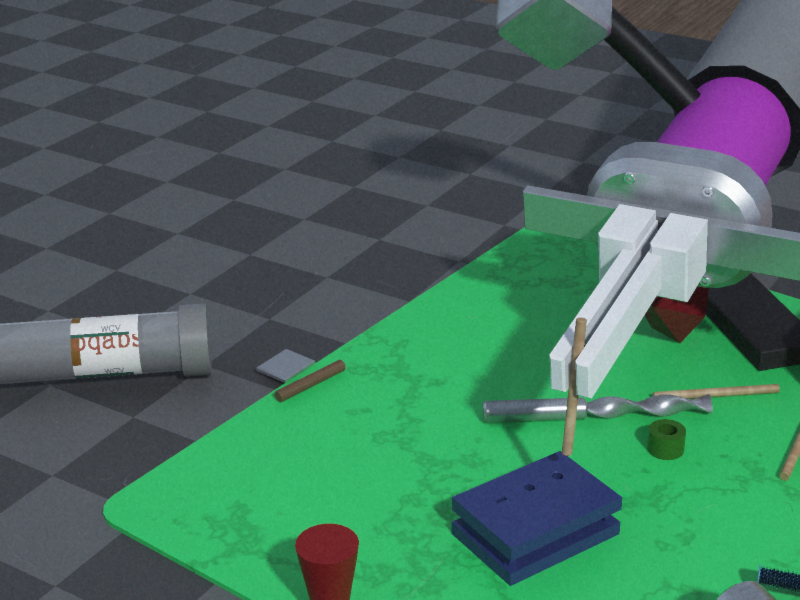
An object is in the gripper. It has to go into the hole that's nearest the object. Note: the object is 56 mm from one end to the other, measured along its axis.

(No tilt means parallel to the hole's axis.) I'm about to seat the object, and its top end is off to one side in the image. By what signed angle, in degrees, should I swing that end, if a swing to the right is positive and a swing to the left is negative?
-3°
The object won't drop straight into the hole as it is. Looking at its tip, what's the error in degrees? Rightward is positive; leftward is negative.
-3°
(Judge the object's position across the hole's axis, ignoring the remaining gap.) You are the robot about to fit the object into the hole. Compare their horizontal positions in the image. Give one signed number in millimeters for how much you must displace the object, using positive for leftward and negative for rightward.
+3.2 mm
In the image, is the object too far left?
No
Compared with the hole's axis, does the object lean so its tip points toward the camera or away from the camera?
Toward
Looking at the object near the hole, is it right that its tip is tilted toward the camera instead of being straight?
Yes
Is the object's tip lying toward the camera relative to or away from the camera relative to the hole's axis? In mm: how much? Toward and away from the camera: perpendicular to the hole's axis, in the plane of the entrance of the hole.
Away, 1.5 mm
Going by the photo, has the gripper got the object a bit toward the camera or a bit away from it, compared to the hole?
A bit away from the camera, 1.5 mm.
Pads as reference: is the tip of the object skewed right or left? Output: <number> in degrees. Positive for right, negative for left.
-2
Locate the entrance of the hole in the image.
[557, 475]
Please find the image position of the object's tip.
[566, 453]
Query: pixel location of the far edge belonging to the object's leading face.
[566, 451]
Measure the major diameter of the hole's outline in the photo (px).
11 px
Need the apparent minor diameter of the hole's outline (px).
7 px
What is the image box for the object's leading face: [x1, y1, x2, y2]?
[561, 450, 572, 456]
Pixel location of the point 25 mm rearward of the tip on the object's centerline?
[573, 395]
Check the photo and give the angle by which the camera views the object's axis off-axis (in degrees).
62°
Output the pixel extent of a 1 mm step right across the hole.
2.6
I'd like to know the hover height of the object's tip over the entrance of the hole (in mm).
9.5 mm
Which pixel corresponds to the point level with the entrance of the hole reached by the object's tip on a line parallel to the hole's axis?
[565, 473]
